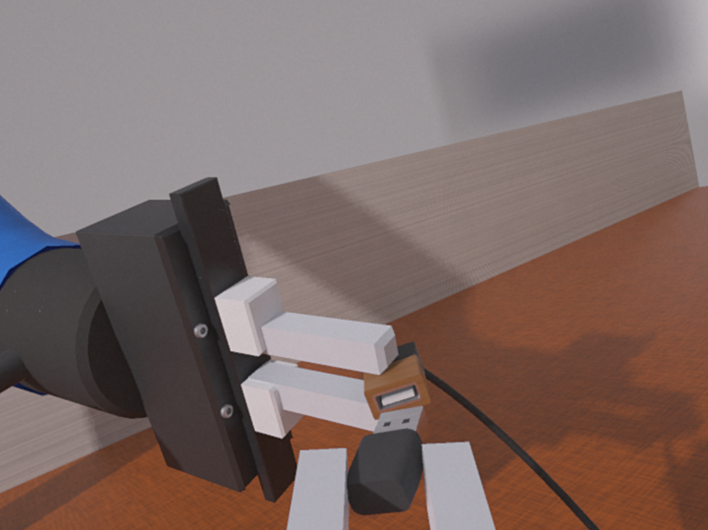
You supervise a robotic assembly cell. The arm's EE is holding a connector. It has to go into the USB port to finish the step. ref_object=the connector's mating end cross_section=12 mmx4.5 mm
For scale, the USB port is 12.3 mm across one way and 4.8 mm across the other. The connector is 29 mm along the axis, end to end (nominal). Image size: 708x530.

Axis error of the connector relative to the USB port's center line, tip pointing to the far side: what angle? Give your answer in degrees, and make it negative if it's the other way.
-6
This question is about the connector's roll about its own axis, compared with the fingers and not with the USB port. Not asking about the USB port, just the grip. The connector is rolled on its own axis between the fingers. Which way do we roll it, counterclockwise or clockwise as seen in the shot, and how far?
Clockwise, 20°
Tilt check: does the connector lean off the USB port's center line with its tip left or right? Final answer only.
right
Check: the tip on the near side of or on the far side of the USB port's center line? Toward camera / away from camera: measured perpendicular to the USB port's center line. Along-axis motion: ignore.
near side
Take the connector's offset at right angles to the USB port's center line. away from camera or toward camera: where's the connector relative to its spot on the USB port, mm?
toward camera, 4.3 mm
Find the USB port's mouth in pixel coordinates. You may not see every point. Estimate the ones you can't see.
(397, 397)
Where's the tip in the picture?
(404, 416)
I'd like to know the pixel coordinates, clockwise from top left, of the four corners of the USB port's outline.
(374, 396), (414, 384), (419, 398), (380, 410)
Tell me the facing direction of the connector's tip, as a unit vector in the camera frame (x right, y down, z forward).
[0.29, -0.42, 0.86]
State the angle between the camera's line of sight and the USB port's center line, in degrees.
29
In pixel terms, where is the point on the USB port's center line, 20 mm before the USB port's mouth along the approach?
(401, 435)
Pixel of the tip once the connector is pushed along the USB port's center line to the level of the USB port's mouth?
(400, 383)
